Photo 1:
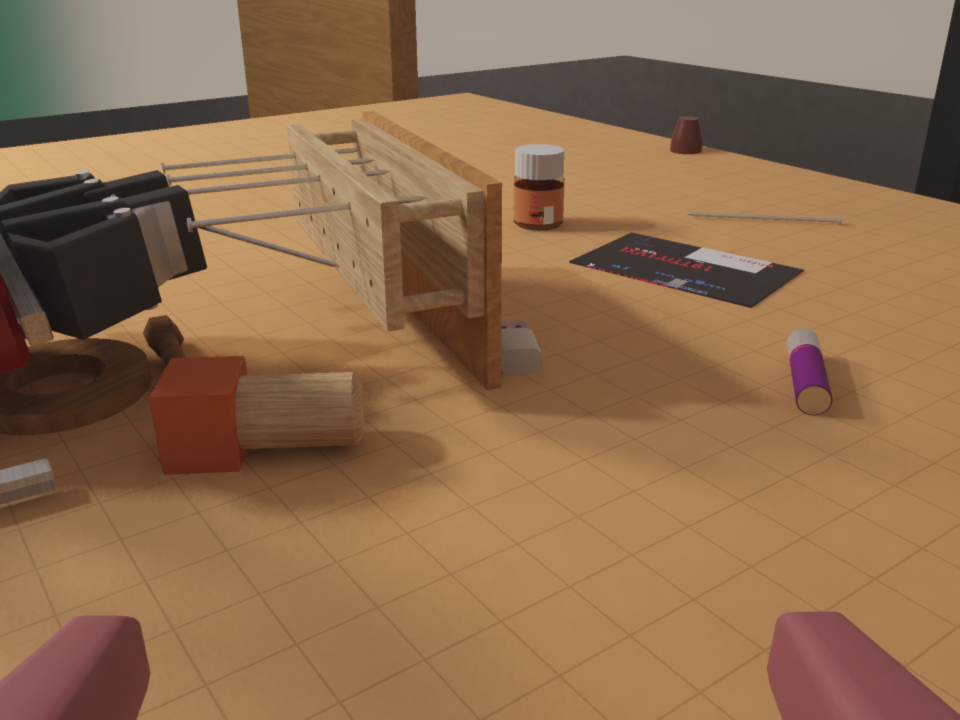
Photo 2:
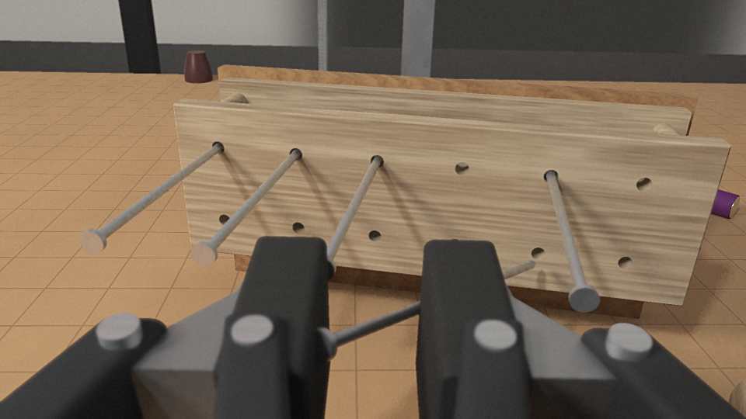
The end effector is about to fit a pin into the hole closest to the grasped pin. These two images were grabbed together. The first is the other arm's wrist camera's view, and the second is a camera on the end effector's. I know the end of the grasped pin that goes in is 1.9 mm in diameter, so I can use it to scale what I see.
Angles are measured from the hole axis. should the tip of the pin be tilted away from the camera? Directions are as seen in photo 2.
no
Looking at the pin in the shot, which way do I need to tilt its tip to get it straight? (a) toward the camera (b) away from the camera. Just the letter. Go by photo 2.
a
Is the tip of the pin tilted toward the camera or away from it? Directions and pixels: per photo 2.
away
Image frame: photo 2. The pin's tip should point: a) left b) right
a
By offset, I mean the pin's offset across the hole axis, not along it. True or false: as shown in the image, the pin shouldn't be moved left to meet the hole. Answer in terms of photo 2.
True
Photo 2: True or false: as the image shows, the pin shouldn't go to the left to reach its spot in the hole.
True
